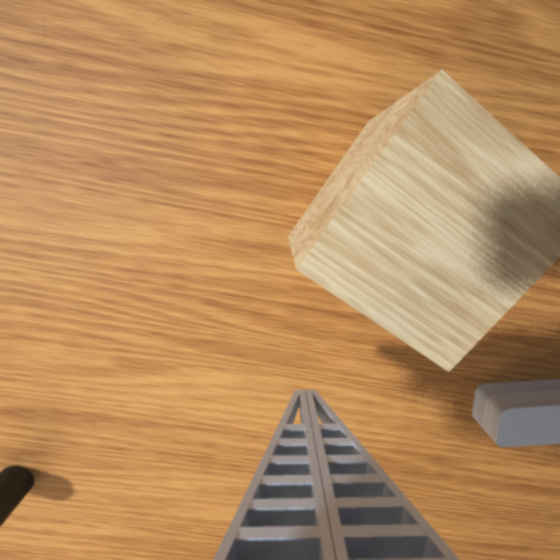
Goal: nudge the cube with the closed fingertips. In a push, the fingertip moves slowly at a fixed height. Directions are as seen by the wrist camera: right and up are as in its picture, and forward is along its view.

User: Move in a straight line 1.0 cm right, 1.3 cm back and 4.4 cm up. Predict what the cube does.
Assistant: It slides, and turns clockwise by about 15° (seen from above).

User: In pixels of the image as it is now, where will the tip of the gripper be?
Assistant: (344, 260)

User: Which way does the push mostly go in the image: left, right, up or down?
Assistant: up

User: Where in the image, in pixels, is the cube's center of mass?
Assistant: (402, 228)

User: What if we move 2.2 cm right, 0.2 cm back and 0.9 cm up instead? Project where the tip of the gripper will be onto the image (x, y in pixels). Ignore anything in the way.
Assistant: (373, 368)

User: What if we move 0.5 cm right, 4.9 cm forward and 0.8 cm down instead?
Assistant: (307, 373)

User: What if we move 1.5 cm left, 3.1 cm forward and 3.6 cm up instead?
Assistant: (263, 283)

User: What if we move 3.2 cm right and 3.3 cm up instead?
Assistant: (404, 294)

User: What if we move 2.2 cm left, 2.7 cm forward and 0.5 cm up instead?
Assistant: (246, 358)

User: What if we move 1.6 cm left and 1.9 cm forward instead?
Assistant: (259, 377)

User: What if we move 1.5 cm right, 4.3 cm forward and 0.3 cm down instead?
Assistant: (329, 366)

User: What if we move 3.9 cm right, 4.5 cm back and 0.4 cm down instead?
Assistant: (539, 512)
